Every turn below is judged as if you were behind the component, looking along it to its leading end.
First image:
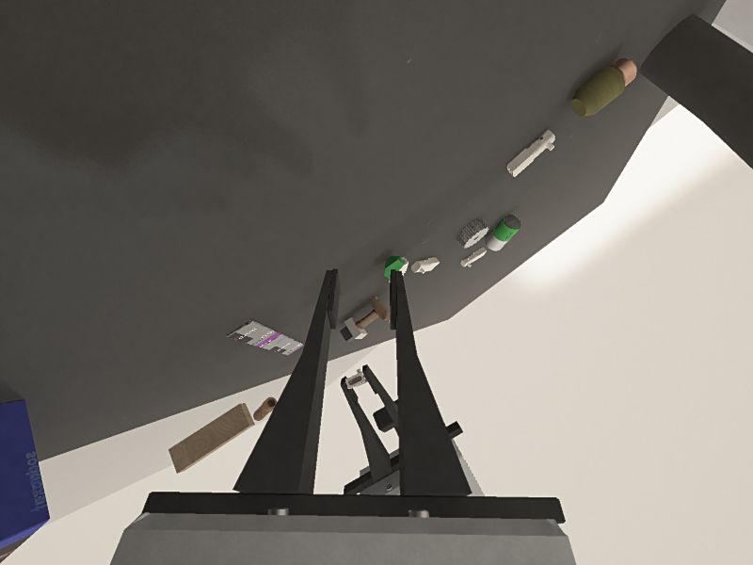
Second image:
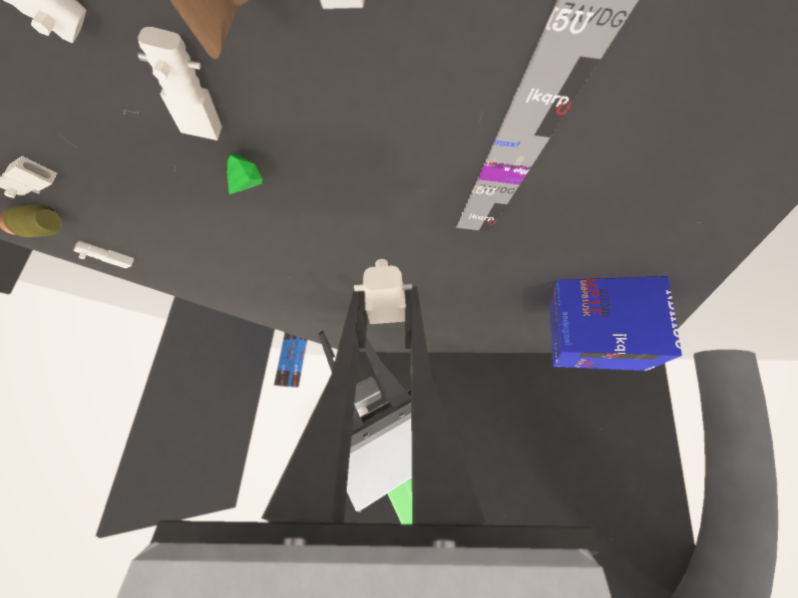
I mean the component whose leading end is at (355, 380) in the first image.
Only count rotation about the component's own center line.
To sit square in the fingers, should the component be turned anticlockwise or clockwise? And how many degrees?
5 deg clockwise

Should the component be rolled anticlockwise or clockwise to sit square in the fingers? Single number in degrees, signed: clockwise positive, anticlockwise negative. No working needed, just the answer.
5
